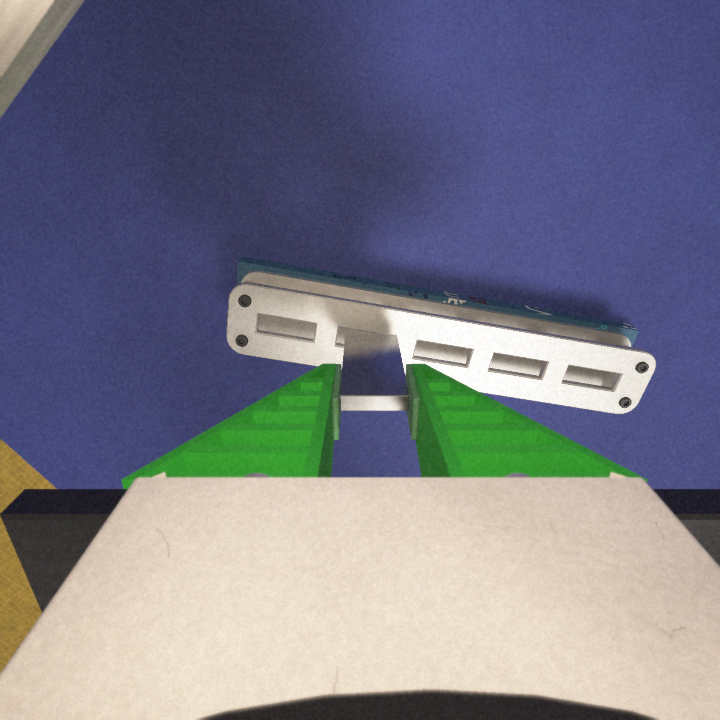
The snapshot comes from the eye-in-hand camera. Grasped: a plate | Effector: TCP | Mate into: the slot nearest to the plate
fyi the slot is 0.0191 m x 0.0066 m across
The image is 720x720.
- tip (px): (370, 340)
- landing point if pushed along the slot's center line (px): (370, 335)

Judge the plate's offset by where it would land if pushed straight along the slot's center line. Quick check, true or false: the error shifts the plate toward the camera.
True

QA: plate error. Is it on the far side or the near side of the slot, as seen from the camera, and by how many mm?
Near side, 2.2 mm
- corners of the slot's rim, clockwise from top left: (339, 327), (395, 337), (391, 354), (336, 345)
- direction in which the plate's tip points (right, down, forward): [0.00, -0.41, 0.91]
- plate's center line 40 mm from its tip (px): (374, 401)
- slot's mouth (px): (365, 341)
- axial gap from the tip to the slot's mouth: 4.9 mm

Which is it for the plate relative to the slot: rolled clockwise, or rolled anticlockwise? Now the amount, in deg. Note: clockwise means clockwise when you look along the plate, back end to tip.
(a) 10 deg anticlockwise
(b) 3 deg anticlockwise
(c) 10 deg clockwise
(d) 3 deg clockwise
a

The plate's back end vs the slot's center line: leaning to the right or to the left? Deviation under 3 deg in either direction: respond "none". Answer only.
none
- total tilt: 0 deg
